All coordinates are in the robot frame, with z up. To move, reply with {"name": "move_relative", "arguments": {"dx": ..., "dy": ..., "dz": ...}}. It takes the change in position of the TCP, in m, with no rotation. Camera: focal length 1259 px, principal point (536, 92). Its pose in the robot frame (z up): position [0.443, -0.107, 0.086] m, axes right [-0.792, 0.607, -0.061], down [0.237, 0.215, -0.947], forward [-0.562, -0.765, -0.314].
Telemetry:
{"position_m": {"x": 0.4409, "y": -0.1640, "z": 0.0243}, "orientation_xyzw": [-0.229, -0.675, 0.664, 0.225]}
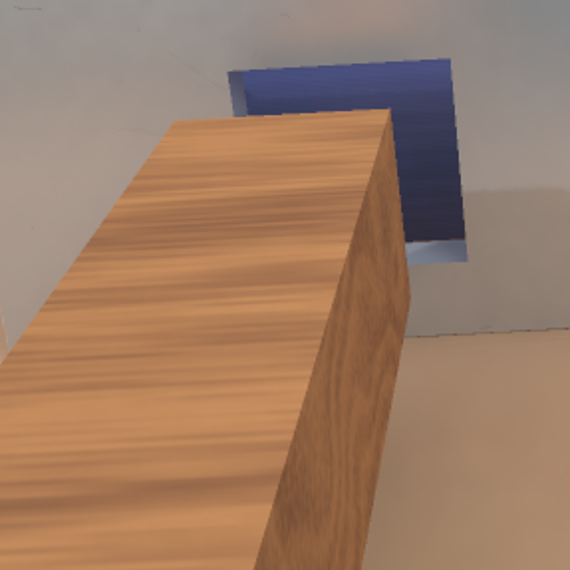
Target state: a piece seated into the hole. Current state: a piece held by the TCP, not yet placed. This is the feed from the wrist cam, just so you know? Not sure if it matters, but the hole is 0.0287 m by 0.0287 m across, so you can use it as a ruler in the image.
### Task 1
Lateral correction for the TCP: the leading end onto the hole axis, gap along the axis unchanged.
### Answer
{"name": "move_relative", "arguments": {"dx": -0.0034, "dy": 0.0026, "dz": -0.0010}}
